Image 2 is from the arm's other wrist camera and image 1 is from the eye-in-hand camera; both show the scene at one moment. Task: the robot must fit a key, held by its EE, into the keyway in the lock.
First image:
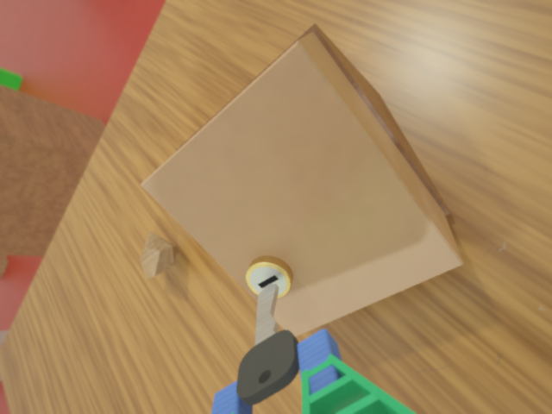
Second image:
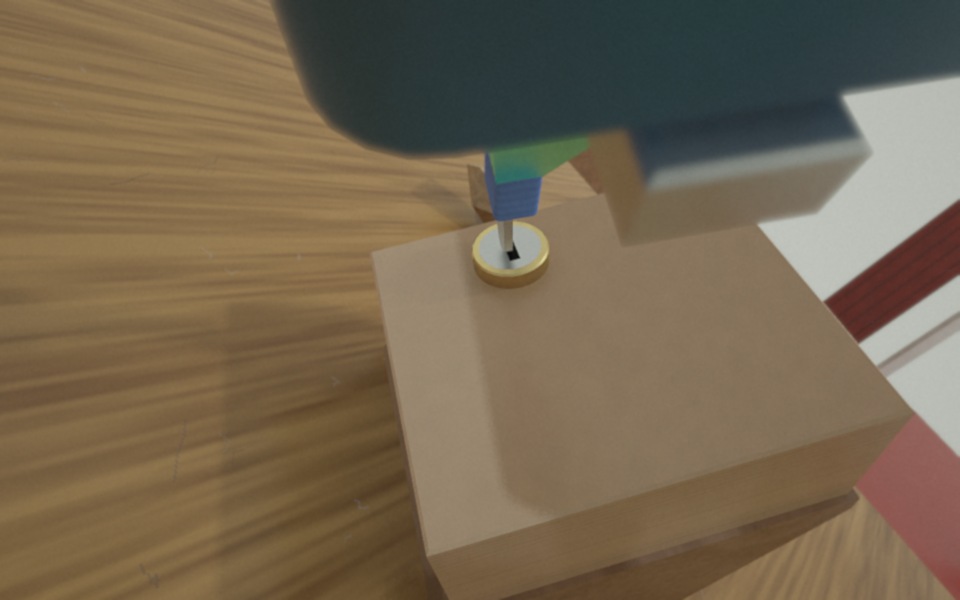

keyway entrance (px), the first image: (268, 281)
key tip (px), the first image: (268, 287)
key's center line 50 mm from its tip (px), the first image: (268, 386)
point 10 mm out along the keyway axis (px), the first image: (262, 299)
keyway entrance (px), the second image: (509, 246)
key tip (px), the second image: (504, 241)
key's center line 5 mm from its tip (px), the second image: (504, 230)
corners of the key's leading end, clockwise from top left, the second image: (498, 237), (507, 236), (509, 245), (501, 247)
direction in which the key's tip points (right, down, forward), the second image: [0.01, 0.40, 0.92]
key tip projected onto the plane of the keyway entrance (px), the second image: (504, 247)
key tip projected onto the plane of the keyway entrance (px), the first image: (269, 284)

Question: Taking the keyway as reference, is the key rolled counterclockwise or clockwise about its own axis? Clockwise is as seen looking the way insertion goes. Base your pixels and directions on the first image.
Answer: clockwise

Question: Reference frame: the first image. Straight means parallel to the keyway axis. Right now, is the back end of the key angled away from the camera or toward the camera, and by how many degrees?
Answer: Toward the camera, 16 degrees

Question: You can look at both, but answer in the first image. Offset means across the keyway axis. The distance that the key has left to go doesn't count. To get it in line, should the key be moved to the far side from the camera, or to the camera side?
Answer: To the camera side, 1 mm.

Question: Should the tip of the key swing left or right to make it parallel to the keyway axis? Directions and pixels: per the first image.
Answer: right

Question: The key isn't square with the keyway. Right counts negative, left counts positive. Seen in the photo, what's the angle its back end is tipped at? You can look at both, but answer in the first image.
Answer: -9°

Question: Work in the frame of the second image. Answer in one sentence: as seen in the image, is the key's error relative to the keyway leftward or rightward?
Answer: Its error is leftward.
